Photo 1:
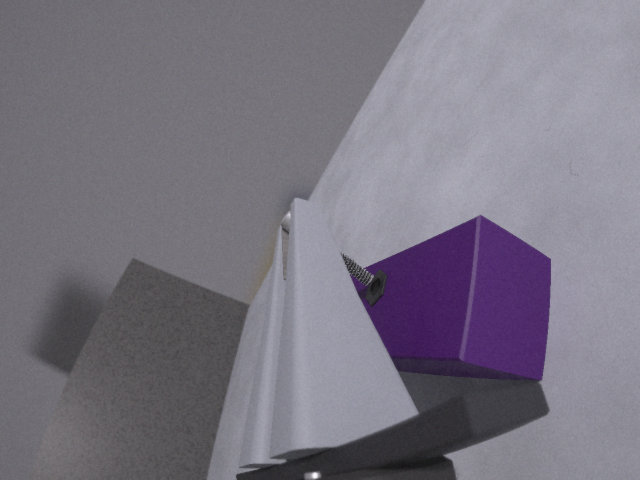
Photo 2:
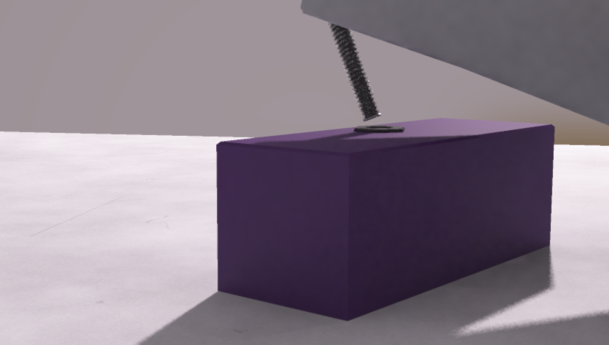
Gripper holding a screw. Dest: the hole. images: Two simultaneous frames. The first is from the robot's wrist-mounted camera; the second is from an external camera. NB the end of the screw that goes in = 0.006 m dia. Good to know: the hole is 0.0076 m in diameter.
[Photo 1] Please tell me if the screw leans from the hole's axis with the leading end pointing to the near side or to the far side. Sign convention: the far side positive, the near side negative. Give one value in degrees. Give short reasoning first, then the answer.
If it were straight, the screw would be seen about 66° from end-on
It's seen about 80° from end-on
Its rear end leans 80 - 66 = 14° to the far side, so its leading end points to the near side
=> -14
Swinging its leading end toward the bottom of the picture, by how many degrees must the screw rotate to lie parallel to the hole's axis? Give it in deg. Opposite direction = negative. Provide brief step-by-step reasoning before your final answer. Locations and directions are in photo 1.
Leading end at (369, 281)
30 mm back along its center line: (313, 237)
If it were straight, that would be at (304, 255)
The difference has a component of 21.2 px toward the top of the picture
At about 2.47 px/mm, that's 21.2 / 2.47 = 8.6 mm
Its rear end leans asin(8.6 / 30) = 17° that way, so its leading end points toward the bottom of the picture
=> -17
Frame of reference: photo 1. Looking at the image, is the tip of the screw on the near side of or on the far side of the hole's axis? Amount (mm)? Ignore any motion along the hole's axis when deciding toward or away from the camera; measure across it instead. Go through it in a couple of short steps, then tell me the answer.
Photo 1: leading end at (369, 281), hole at (374, 287)
Photo 2: leading end at (372, 118), hole at (379, 127)
Let g be the gap along the axis, d the offset away from photo 1's camera, and s the offset downward in photo 1
s ≈ -1.6 mm
In photo 1 it looks 2.9 mm out along the axis: 0.91 g + 0.42 d = 2.9
In photo 2 it looks -2.1 mm across the axis (right is positive): -0.8 d + 0.6 s = -2.1
Solving: g = 2.5 mm, d = 1.4 mm
=> far side, 1.4 mm
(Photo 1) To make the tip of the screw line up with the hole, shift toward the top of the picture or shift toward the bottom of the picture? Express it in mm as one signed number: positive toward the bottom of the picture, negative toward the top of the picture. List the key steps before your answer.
Leading end at (369, 281), hole at (374, 287)
Gap along the axis ≈ 2.5 mm
Pushed straight in, it lands at (374, 283)
Its miss has a component of 3.8 px toward the top of the picture
Scale that way ≈ 2.38 px/mm
Offset = 3.8 / 2.38 = 1.6 mm
=> 1.6
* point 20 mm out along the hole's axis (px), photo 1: (332, 270)
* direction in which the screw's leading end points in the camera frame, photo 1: [0.79, 0.61, -0.04]
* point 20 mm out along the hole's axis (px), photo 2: (380, 59)
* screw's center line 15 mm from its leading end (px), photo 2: (355, 70)
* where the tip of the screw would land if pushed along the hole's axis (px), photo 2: (372, 127)
